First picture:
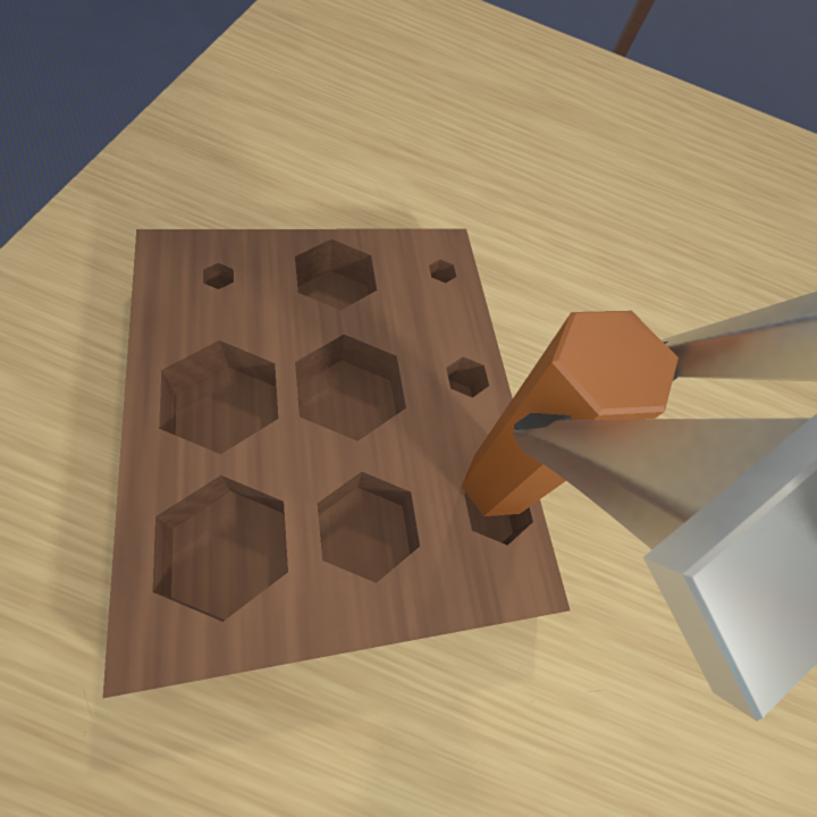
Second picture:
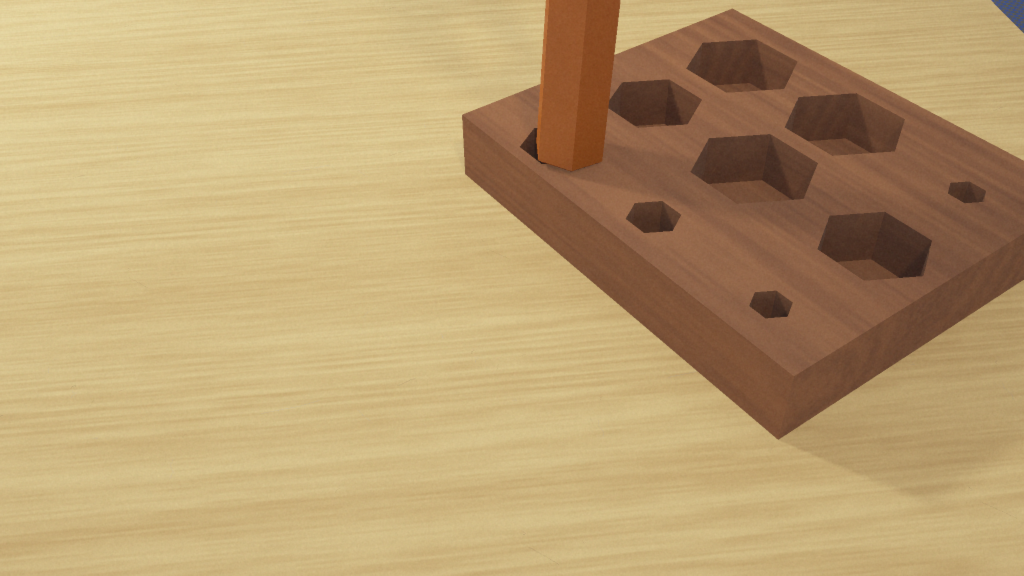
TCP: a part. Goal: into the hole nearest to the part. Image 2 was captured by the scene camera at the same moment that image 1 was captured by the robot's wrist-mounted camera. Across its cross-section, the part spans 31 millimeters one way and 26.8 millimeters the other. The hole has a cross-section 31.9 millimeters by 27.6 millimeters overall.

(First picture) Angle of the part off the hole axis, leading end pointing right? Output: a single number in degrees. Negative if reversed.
4
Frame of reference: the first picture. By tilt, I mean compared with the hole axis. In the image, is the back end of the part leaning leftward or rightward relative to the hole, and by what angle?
Leftward, 4°
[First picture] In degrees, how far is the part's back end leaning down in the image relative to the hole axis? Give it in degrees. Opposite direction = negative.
1
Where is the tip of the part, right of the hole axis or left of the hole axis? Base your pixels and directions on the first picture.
left
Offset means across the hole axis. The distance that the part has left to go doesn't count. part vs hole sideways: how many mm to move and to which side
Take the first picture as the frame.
0.8 mm, right
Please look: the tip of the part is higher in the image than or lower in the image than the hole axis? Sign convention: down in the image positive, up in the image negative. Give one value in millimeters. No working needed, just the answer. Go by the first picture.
-9.7
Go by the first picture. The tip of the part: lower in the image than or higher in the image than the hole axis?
higher
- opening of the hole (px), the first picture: (498, 507)
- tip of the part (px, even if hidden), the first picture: (495, 484)
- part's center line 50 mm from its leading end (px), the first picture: (533, 445)
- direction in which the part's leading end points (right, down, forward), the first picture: [-0.09, 0.40, 0.91]
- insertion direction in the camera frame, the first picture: [-0.16, 0.42, 0.90]
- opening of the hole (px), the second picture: (556, 144)
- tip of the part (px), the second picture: (568, 153)
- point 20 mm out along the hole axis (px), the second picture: (556, 104)
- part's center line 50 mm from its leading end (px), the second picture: (578, 44)
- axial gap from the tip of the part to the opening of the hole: 1.2 mm
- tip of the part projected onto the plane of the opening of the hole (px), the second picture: (568, 155)
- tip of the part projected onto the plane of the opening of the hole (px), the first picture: (495, 485)
